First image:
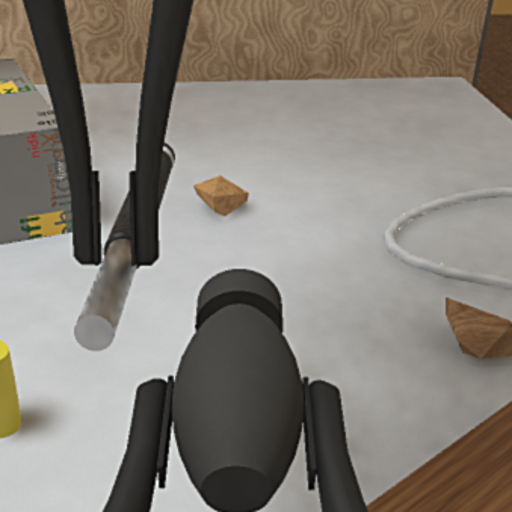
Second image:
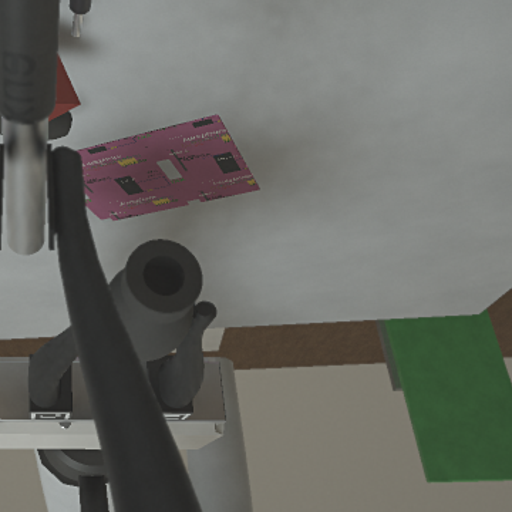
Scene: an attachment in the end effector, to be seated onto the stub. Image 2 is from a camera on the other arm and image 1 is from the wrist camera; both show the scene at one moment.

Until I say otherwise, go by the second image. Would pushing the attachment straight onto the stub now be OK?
No. Tilt the attachment's rear end 10° toward the viewer, pivoting on its leading end. Shift the attachment 34 mm to the left and 3 mm away from the viewer. Then guide it straight on.

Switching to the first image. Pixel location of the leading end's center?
[239, 304]

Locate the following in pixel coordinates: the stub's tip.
[94, 333]

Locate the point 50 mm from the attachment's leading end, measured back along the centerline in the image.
[236, 469]

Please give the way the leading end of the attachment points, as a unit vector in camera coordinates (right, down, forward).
[0.01, -0.64, 0.77]

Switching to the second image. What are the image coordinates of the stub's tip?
[25, 238]

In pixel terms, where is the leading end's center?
[163, 275]

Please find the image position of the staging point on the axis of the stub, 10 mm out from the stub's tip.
[25, 258]

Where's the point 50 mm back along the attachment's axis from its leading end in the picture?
[137, 328]

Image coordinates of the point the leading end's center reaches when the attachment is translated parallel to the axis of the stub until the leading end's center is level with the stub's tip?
[165, 270]

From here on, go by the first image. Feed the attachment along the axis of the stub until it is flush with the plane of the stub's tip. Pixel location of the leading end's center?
[239, 300]

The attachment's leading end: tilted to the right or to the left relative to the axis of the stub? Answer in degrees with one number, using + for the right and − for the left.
-2

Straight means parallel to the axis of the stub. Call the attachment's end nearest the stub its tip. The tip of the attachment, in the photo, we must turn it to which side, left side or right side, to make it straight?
right

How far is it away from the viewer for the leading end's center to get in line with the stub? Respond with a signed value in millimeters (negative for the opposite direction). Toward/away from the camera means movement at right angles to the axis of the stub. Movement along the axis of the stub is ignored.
16
